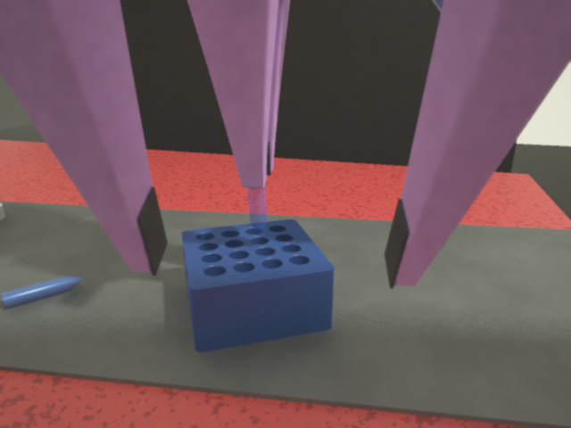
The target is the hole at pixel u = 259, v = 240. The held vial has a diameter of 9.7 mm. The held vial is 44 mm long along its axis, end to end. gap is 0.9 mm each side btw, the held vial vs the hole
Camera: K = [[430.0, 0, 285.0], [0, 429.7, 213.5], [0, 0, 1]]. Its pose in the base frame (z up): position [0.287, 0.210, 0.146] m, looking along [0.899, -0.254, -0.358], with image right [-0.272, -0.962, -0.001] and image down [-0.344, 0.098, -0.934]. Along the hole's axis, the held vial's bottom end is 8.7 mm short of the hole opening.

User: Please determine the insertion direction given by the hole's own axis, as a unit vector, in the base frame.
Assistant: [0.00, 0.00, -1.00]

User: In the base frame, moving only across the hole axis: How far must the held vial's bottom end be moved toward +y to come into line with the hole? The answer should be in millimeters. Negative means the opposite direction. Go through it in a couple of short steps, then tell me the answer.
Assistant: Move to the right ≈ -0.2 mm, along [-0.21, -0.98, 0.00]
Move further from the camera ≈ 10.8 mm, along [0.98, -0.21, 0.00]
y: -0.2 × -0.98 + 10.8 × -0.21 = -2.1 mm
Final answer: -2.1

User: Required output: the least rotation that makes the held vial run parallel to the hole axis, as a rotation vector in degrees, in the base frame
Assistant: [4, 3, 0]

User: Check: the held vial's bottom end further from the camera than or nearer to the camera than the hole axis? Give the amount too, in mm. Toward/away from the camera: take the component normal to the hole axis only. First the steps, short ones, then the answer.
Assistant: Tip at [259, 234], hole at [259, 240]
Gap along the axis ≈ 8.7 mm
Pushed straight in, it lands at [260, 248]
Its miss has a component of 7.7 px nearer to the camera
Scale that way ≈ 0.71 px/mm
Offset = 7.7 / 0.71 = 10.8 mm
Final answer: nearer, 10.8 mm

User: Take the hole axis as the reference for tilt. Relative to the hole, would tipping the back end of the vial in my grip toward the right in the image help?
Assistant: Yes

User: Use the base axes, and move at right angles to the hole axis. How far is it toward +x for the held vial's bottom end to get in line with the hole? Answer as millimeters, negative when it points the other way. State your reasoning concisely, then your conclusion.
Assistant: Move to the right ≈ -0.2 mm, along [-0.21, -0.98, 0.00]
Move further from the camera ≈ 10.8 mm, along [0.98, -0.21, 0.00]
x: -0.2 × -0.21 + 10.8 × 0.98 = 10.6 mm
Final answer: +10.6

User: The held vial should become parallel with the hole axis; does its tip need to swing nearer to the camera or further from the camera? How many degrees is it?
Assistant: nearer, 4 degrees
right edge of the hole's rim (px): [269, 240]
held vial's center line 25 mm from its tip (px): [256, 194]
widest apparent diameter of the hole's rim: 19 px
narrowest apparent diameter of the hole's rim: 8 px
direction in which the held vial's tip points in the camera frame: [0.05, 0.91, 0.42]
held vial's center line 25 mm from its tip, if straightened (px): [258, 193]
